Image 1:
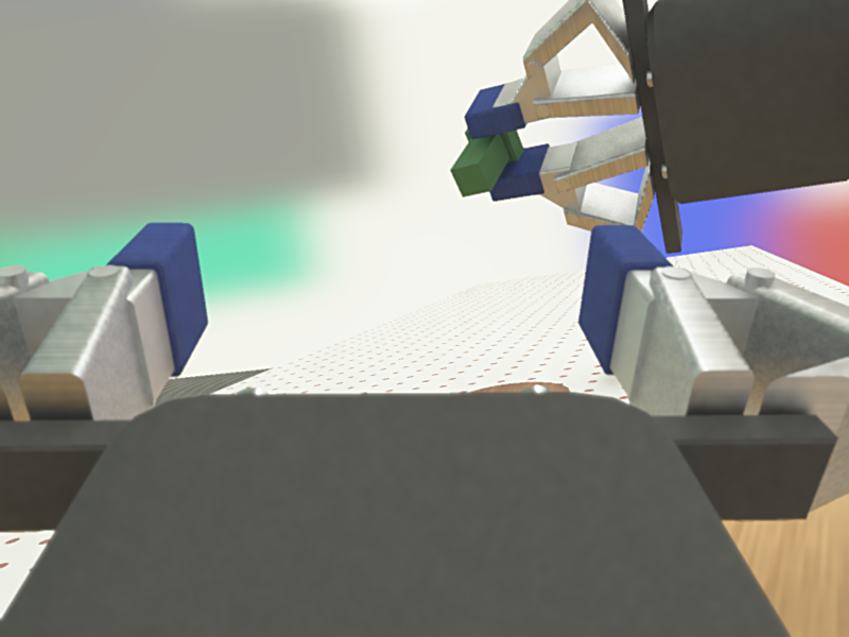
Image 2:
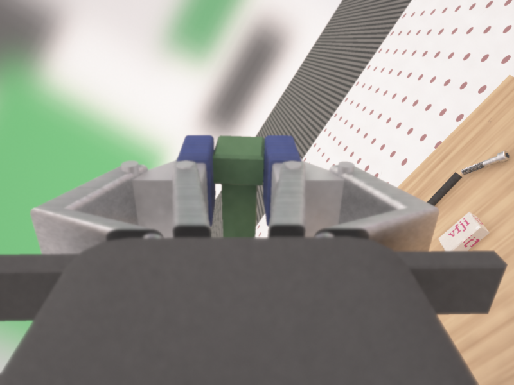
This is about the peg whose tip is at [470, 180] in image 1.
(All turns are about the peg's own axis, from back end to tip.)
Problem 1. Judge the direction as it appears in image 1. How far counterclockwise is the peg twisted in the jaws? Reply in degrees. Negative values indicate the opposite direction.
5
